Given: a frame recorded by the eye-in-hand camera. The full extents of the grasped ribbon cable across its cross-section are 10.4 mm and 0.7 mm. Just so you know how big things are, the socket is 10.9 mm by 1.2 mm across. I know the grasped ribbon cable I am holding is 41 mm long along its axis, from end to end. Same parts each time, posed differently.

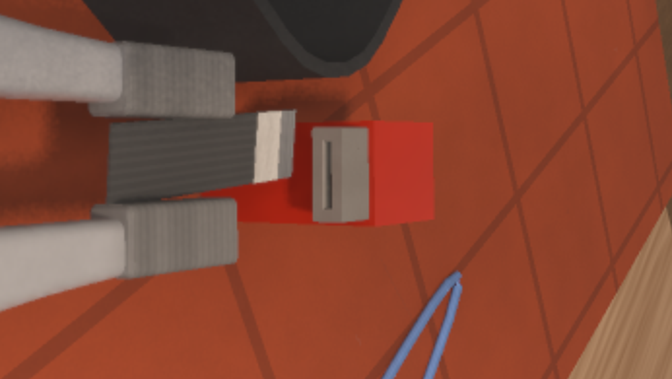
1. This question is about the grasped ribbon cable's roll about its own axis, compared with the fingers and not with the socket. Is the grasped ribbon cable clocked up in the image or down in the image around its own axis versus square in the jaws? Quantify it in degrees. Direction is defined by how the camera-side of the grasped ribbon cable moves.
Down, 8°
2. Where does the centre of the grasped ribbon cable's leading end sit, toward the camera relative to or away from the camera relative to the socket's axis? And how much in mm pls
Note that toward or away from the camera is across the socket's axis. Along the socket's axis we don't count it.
Toward, 0.9 mm
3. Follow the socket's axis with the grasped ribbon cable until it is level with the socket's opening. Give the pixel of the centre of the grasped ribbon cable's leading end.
(330, 143)
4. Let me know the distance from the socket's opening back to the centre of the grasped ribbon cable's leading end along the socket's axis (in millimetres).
10.4 mm

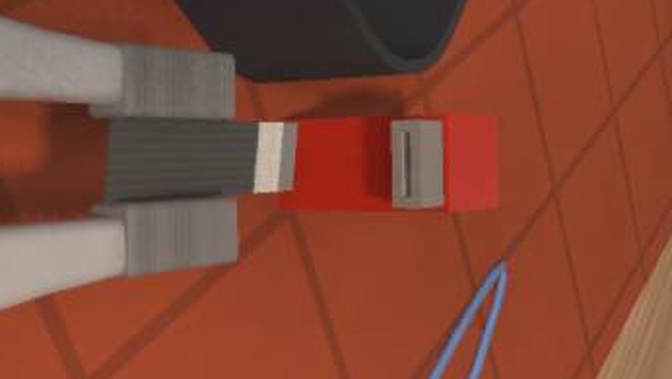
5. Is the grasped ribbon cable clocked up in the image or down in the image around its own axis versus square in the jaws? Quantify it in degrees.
Down, 7°
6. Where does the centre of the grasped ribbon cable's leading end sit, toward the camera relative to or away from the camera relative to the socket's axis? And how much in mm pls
Away, 3.3 mm
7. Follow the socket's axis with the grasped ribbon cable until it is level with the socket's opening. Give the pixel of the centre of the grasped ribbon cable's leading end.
(389, 154)
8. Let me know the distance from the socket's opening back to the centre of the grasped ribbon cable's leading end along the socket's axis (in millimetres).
28.2 mm

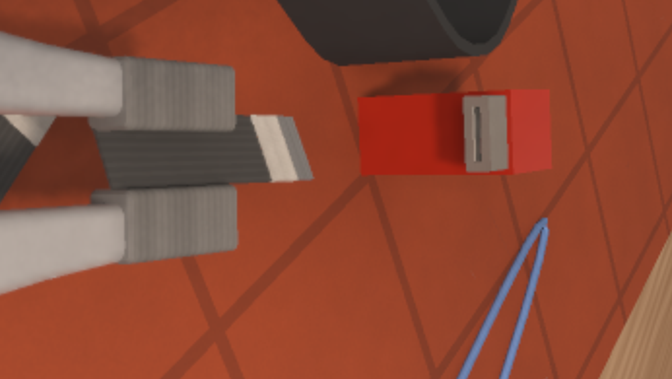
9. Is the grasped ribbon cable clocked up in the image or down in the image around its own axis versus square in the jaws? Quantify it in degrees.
Up, 22°
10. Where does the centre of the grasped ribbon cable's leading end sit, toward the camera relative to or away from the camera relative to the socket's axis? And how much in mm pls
Toward, 2.2 mm
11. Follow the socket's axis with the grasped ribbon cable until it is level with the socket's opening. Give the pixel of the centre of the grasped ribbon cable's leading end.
(486, 134)
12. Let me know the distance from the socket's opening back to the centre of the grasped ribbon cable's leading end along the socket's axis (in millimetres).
62.3 mm

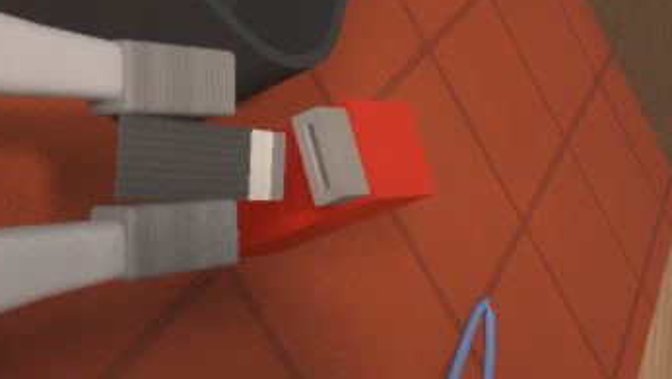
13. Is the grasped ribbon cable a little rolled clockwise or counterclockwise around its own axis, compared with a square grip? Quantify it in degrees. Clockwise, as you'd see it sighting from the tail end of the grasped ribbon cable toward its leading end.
Clockwise, 3°
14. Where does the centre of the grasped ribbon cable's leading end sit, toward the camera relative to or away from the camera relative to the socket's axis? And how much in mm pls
Toward, 0.8 mm
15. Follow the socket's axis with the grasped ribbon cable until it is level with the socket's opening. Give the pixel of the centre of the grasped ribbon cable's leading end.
(320, 165)
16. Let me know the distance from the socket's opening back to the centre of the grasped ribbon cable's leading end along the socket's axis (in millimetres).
10.3 mm

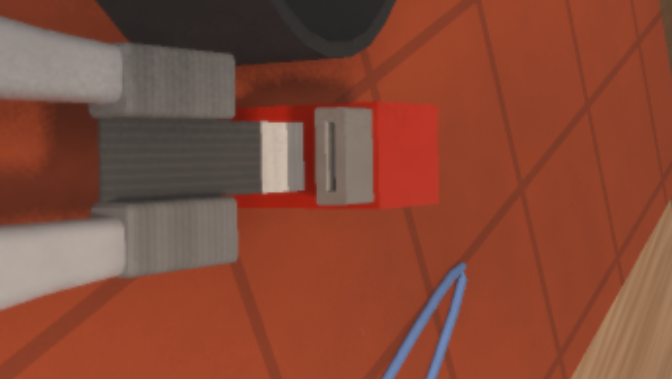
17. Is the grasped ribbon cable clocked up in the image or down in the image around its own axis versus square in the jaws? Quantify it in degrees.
0°
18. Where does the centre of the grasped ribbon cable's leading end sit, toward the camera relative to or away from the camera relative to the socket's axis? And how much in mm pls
0.0 mm
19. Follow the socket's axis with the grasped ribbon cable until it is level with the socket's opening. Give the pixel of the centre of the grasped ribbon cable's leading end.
(330, 156)
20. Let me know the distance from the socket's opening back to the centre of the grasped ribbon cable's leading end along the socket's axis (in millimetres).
7.7 mm

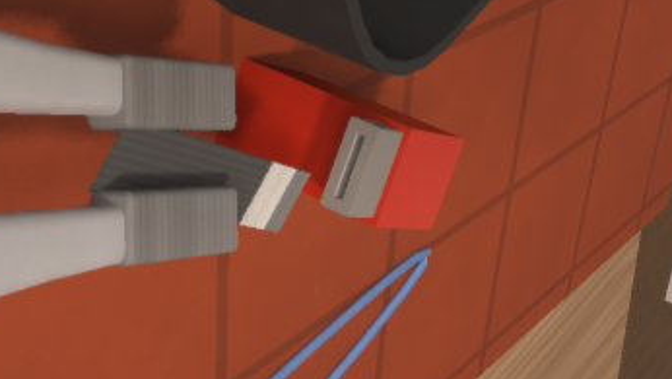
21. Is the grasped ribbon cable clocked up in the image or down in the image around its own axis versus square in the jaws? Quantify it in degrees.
Down, 29°
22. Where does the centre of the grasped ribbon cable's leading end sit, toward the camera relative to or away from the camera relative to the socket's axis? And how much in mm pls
Away, 2.4 mm
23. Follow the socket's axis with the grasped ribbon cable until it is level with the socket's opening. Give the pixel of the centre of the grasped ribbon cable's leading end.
(333, 204)
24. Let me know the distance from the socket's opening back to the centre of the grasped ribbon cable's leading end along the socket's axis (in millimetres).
11.4 mm

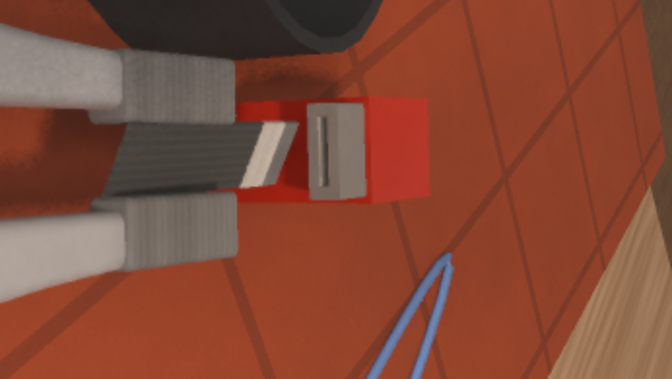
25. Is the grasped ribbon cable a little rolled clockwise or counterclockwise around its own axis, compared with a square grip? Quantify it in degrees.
Clockwise, 26°
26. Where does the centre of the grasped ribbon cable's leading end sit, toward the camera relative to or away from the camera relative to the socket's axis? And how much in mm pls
Away, 1.7 mm
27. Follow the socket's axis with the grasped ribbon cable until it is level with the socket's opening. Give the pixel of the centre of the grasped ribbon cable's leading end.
(314, 151)
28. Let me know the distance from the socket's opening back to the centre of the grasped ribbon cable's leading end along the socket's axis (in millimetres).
8.0 mm

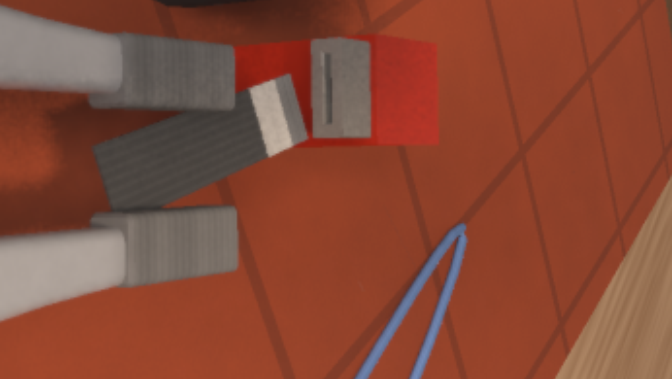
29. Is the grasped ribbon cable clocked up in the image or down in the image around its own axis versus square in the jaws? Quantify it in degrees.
Up, 6°
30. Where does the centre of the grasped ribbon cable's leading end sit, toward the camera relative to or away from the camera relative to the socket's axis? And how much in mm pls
Away, 2.0 mm
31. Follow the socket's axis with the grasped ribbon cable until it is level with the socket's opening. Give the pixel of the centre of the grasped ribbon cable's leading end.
(315, 107)
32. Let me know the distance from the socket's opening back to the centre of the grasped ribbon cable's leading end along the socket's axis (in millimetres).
4.8 mm
